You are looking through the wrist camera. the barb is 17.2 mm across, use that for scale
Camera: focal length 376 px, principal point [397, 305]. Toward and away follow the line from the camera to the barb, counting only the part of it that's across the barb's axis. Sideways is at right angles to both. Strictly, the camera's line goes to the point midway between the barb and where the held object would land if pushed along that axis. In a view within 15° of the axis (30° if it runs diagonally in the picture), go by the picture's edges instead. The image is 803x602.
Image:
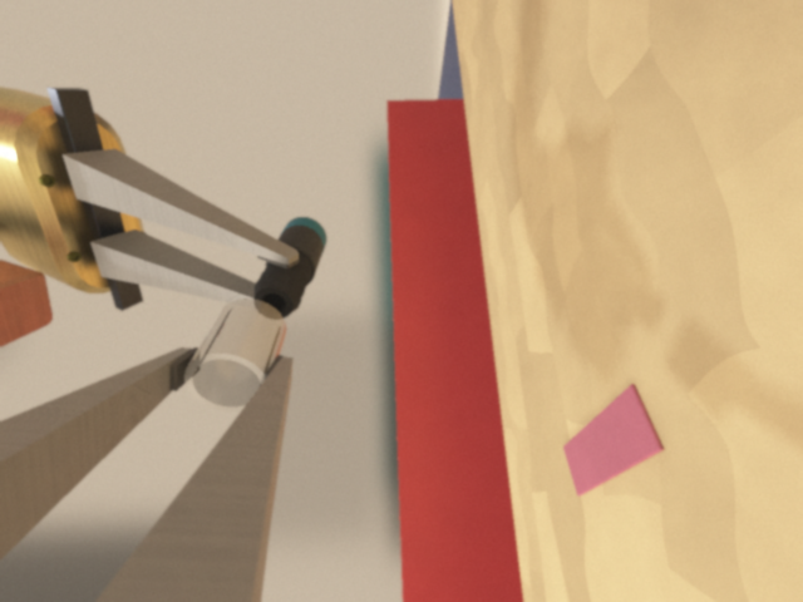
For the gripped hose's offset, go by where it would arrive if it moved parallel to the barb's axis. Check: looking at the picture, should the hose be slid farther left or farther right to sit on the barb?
Farther right
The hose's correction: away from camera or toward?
Toward the camera.
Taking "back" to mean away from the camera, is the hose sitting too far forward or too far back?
too far back
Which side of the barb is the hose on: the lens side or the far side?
the far side
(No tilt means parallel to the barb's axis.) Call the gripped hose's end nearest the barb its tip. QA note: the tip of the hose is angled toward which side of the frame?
Left
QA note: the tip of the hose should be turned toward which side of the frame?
Right
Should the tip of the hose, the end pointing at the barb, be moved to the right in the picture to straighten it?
Yes
